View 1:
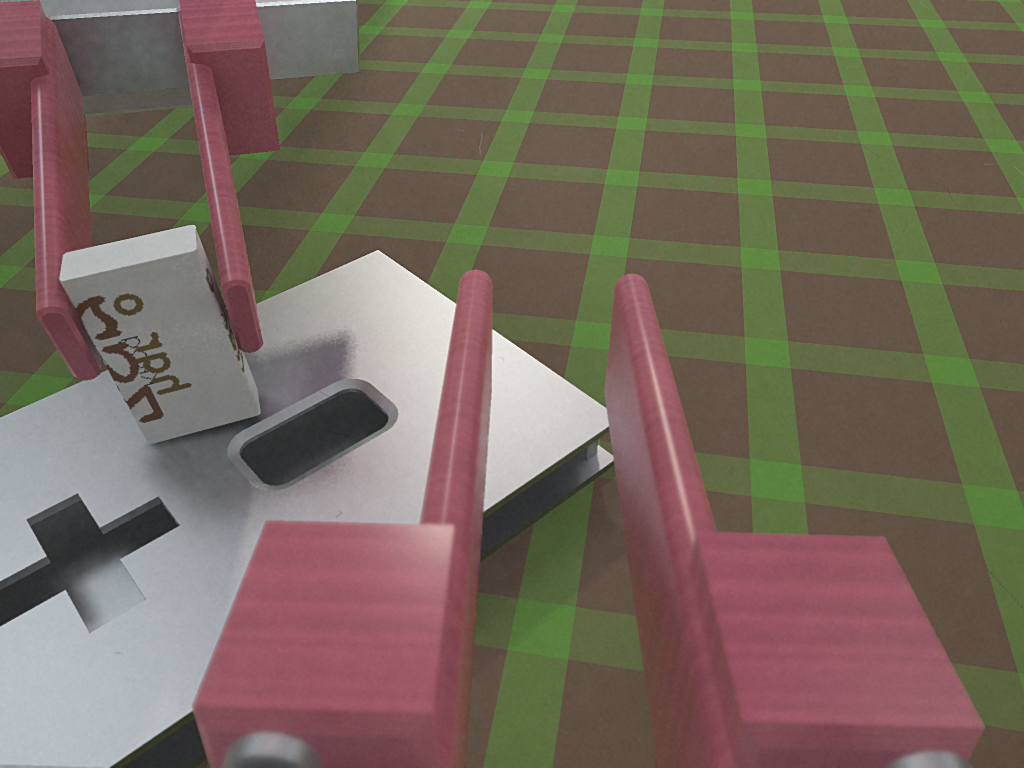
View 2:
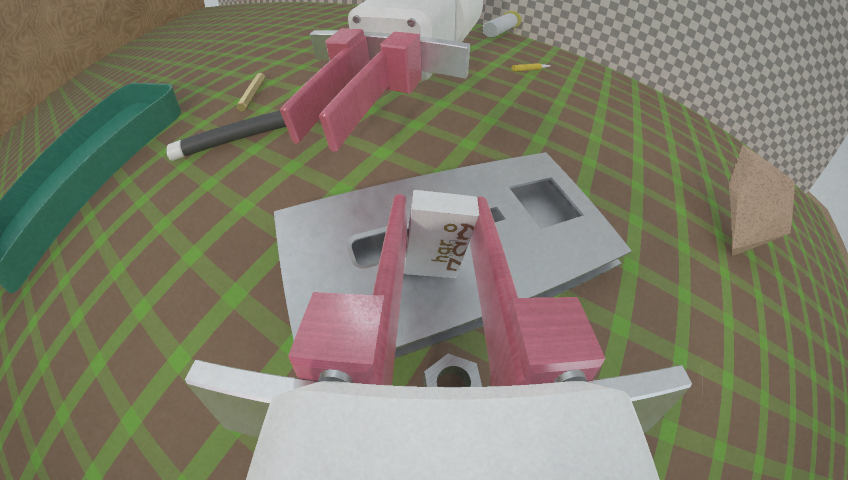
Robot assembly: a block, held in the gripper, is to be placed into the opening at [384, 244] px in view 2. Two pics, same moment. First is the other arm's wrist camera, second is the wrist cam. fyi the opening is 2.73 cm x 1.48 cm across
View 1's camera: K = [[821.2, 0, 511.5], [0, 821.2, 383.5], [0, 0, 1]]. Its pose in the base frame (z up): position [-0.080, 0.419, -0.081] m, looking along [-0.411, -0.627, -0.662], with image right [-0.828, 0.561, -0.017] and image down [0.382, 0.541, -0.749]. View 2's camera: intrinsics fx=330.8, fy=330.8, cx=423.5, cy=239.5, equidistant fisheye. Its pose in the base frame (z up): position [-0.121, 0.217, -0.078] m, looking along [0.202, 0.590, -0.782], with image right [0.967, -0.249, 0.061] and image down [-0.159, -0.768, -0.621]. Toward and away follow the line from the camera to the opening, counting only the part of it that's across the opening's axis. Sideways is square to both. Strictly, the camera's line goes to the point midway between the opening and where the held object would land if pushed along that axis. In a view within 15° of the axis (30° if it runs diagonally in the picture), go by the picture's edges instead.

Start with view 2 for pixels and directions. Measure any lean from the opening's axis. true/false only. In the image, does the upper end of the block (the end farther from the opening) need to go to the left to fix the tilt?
true
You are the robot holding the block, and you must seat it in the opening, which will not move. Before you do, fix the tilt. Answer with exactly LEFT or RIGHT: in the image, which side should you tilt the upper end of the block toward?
LEFT
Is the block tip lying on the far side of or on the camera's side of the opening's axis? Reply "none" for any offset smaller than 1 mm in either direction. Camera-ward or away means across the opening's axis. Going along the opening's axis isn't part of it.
Camera's side
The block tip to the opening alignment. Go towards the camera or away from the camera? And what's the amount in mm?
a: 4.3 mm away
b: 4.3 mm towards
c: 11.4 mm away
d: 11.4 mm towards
c
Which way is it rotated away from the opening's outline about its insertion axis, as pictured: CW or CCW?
CW
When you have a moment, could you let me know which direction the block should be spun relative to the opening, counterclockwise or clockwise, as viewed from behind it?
Counterclockwise
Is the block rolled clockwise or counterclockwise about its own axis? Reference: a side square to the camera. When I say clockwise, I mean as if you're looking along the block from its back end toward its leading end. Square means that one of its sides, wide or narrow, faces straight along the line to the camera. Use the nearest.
Counterclockwise
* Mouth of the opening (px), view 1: (314, 430)
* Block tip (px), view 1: (203, 414)
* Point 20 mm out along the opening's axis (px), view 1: (294, 349)
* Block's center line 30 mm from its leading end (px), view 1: (146, 288)
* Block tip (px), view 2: (430, 266)
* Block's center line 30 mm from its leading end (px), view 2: (442, 218)
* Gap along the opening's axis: 0.8 mm
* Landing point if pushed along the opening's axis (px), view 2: (430, 268)
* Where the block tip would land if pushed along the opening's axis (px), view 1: (204, 417)
